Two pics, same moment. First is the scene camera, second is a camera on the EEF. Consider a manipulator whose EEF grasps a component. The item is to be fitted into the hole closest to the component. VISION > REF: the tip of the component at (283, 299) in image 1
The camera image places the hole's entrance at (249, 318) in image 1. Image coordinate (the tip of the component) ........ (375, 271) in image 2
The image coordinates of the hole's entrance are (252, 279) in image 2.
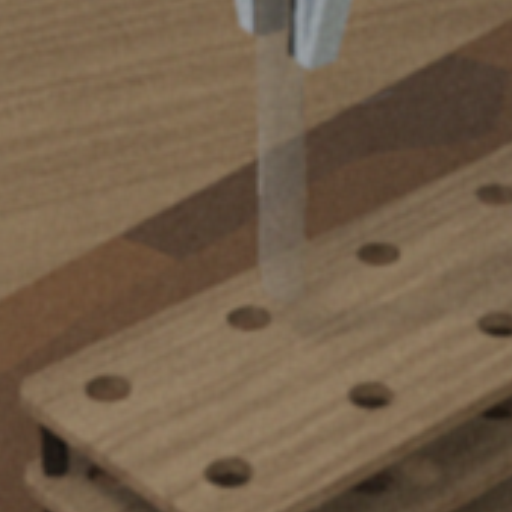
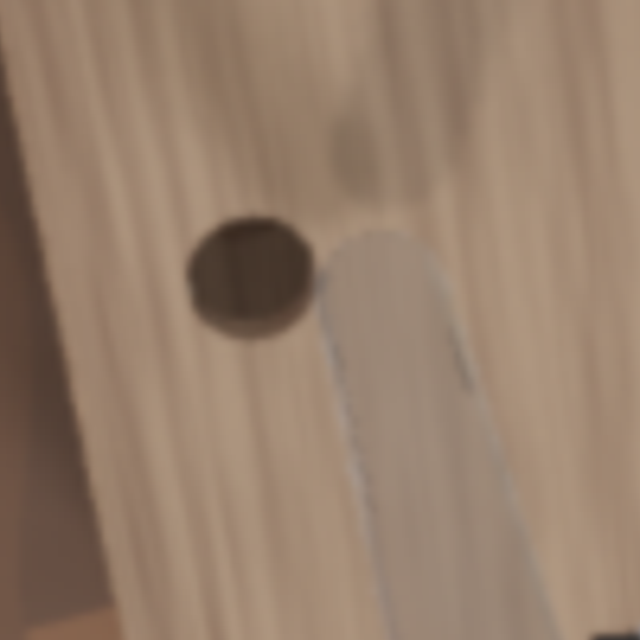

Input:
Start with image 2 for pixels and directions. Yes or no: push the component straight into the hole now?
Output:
No. Shift the component 7.8 mm left and 1.5 mm farther from the camera. Then push it straight in.
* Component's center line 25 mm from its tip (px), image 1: (282, 185)
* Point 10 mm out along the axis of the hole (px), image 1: (249, 273)
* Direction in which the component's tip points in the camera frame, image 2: [-0.02, -0.50, 0.86]
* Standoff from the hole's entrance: 7.1 mm
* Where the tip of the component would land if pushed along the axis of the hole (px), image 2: (364, 231)
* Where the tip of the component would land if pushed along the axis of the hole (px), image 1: (283, 331)
